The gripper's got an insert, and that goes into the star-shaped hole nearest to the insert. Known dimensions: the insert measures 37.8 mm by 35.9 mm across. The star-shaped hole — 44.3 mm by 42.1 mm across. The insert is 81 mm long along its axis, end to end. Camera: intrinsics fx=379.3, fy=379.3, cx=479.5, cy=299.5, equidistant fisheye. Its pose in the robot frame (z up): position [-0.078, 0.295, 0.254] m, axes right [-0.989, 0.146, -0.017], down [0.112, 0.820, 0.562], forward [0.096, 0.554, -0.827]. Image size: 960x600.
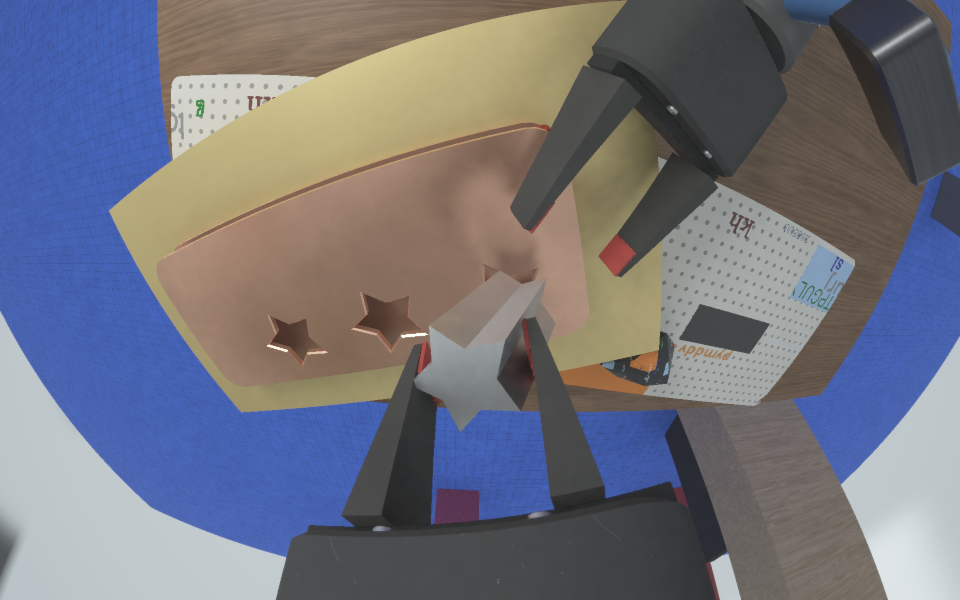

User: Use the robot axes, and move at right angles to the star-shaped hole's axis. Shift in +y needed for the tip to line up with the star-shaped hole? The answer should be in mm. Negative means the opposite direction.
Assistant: +7
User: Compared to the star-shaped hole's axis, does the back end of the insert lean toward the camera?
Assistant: Yes
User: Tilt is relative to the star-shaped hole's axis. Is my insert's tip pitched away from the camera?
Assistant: Yes.
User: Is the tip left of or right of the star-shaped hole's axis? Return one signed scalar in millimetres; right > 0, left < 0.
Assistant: +6
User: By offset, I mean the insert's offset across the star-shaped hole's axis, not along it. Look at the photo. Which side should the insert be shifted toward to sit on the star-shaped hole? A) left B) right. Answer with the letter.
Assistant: A
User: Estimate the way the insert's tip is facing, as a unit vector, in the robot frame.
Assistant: [-0.25, 0.32, -0.91]
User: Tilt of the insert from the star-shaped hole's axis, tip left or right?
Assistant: Right
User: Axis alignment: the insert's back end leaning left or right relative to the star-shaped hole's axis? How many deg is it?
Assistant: Left, 14.7°
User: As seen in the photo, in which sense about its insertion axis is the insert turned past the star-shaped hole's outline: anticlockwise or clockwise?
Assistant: anticlockwise
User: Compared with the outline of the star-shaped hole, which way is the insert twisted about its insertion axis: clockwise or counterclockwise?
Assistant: It's twisted counterclockwise.
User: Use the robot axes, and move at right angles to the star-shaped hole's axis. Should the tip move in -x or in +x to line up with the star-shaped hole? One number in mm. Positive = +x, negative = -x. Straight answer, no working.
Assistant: +7
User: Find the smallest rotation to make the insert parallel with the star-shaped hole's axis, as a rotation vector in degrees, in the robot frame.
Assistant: [-19, -15, 0]
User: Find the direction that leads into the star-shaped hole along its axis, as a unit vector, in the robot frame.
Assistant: [0.00, 0.00, -1.00]
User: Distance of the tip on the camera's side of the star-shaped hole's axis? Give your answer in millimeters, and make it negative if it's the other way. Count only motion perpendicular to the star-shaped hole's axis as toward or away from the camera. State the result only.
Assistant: +8
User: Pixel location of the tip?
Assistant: (519, 305)
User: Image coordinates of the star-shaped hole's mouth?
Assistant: (506, 297)
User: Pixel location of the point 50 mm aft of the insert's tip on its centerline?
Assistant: (491, 343)
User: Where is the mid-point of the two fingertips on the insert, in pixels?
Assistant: (480, 348)
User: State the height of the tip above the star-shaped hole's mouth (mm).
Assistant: 19 mm
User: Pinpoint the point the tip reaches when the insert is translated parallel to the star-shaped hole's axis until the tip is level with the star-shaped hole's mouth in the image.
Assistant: (517, 285)
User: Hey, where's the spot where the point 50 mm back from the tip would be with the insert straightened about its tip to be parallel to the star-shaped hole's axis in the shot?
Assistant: (528, 378)
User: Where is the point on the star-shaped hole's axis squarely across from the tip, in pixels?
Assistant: (508, 318)
